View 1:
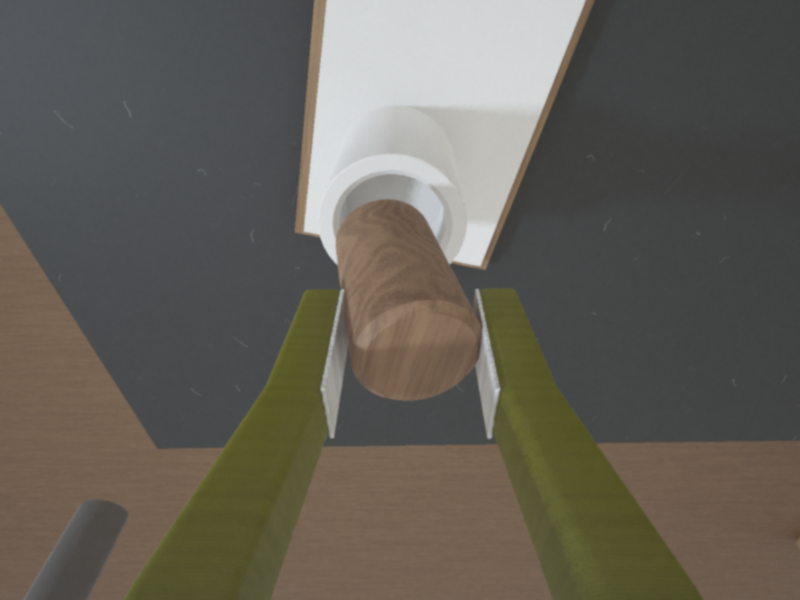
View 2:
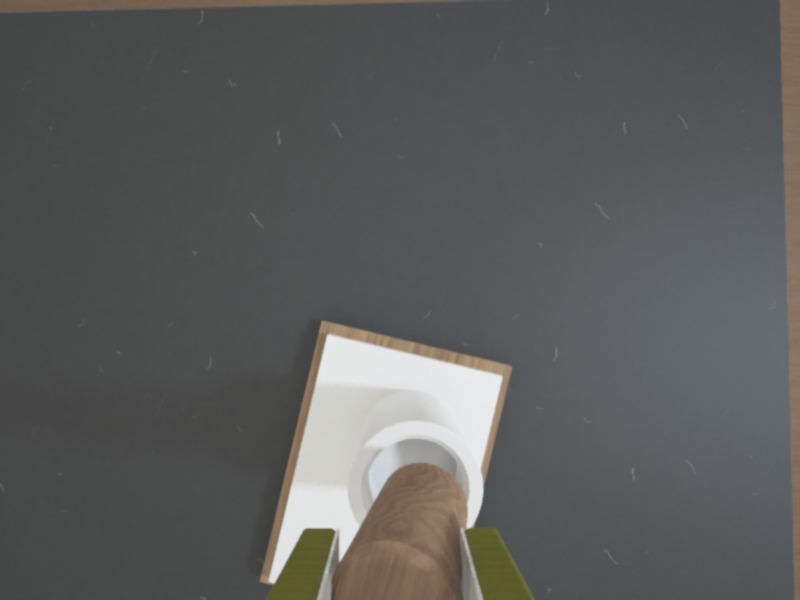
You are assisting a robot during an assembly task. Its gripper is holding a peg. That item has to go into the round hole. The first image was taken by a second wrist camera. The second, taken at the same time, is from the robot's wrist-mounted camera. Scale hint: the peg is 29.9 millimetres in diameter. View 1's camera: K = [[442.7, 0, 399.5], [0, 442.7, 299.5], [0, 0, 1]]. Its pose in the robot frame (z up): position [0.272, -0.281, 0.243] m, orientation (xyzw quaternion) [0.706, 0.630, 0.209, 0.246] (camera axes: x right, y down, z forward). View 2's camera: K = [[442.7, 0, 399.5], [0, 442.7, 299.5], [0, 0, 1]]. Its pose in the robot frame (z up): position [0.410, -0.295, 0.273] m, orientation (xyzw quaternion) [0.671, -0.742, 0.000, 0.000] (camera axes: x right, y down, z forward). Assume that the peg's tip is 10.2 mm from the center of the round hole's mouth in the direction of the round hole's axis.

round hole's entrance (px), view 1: (392, 228)
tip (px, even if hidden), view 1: (383, 241)
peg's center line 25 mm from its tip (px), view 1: (397, 287)
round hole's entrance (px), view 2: (415, 488)
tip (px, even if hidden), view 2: (423, 504)
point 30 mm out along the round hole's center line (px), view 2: (418, 532)
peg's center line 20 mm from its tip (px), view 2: (413, 535)
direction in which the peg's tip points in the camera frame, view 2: [0.20, 0.00, 0.98]
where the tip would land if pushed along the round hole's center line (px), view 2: (422, 491)
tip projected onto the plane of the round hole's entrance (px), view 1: (384, 225)
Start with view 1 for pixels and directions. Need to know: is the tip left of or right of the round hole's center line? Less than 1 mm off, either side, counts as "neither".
left
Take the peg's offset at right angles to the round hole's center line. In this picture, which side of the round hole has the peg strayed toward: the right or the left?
It has strayed toward the left.
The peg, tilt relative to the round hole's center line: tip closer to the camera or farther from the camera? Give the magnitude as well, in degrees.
1° farther
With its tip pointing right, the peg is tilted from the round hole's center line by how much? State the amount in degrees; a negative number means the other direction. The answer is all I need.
-11
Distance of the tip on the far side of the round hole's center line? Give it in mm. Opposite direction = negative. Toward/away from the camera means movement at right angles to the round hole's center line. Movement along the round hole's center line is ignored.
-0.6
